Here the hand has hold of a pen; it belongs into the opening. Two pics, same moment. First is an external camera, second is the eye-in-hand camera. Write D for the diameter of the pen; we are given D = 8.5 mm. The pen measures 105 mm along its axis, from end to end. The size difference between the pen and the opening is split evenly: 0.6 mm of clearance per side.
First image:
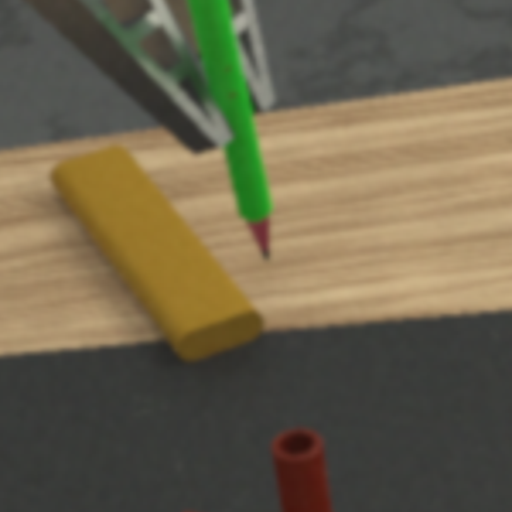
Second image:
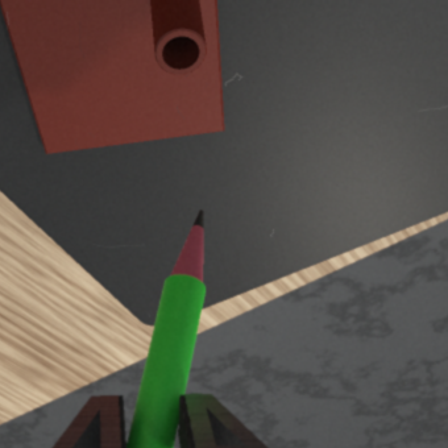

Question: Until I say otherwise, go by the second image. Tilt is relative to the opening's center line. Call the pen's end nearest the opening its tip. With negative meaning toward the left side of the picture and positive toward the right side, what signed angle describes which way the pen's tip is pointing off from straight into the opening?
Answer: +15°
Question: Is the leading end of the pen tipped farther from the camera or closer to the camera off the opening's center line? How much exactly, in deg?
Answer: Closer, 5°
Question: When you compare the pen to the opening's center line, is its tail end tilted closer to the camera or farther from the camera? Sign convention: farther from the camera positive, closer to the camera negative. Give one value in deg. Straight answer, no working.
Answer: 5
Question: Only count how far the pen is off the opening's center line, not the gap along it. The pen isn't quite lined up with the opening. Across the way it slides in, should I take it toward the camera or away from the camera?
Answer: away
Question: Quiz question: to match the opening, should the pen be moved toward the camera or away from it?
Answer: Away from it
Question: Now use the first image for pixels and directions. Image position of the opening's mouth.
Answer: [296, 443]
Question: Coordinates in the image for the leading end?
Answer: [267, 259]
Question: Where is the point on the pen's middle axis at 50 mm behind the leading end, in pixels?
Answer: [235, 119]
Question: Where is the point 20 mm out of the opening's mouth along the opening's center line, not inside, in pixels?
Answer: [287, 382]
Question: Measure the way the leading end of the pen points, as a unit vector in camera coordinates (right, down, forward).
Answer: [0.10, 0.54, 0.84]
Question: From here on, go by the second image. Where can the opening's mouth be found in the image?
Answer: [180, 53]
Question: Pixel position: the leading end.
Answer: [201, 211]
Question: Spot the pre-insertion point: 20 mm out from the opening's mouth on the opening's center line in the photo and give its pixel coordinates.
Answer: [186, 103]
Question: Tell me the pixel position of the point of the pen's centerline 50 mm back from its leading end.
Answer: [154, 424]
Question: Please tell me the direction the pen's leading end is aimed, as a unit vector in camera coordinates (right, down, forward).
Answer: [0.20, -0.87, 0.45]
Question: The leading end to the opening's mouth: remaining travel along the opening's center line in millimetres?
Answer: 57.0 mm
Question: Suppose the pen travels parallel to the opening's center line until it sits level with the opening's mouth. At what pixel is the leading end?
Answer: [182, 49]
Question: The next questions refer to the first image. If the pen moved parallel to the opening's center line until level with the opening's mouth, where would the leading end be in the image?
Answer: [294, 441]
